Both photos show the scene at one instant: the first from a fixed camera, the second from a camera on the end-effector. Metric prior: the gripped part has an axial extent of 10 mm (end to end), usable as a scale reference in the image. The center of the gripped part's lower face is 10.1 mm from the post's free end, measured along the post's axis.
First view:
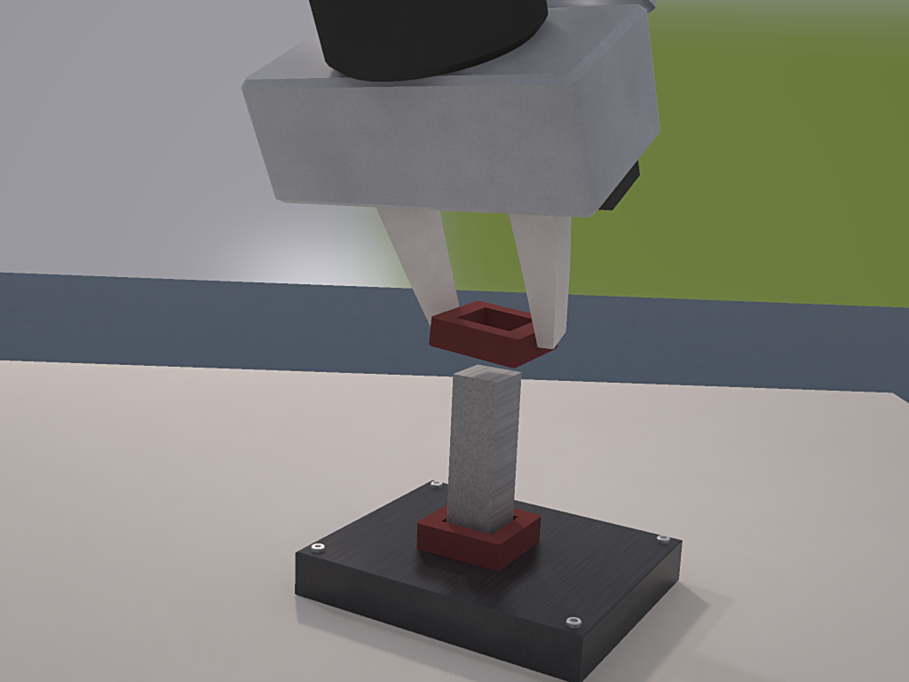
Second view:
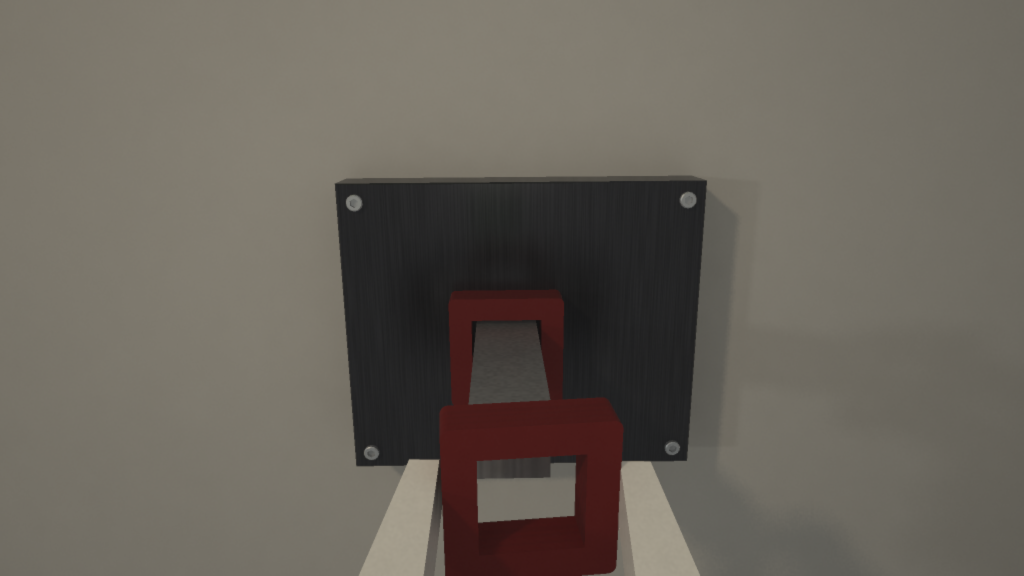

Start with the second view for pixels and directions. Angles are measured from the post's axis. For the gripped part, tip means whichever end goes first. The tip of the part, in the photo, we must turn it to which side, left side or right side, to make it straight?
right
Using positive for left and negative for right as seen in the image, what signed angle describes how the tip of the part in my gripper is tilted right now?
4.8°
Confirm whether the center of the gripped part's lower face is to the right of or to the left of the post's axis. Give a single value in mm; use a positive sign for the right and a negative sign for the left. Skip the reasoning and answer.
2.8
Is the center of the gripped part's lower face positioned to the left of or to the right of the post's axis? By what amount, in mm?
Right, 2.8 mm
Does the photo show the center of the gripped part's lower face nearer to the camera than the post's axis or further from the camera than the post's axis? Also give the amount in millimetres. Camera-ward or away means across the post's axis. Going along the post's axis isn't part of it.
Further, 2.2 mm
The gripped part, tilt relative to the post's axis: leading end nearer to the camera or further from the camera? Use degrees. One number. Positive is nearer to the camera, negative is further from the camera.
2.0
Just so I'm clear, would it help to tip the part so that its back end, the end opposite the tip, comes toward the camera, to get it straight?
Yes
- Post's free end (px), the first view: (487, 373)
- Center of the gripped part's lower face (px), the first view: (493, 346)
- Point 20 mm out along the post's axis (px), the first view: (490, 315)
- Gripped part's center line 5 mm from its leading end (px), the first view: (495, 332)
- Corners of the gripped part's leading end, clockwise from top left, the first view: (426, 345), (475, 326), (558, 348), (514, 369)
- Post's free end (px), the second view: (510, 442)
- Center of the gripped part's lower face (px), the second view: (525, 475)
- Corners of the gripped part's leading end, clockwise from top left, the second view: (439, 405), (610, 396), (603, 539), (445, 551)
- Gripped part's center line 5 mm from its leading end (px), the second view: (528, 490)
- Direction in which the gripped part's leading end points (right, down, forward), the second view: [-0.11, -0.29, 0.95]
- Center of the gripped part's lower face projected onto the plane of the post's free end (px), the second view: (523, 450)
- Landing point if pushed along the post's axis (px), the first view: (492, 375)
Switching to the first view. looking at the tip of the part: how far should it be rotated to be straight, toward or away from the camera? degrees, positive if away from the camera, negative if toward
-3.8°
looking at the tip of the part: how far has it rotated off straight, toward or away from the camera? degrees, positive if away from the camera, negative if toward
+3.8°
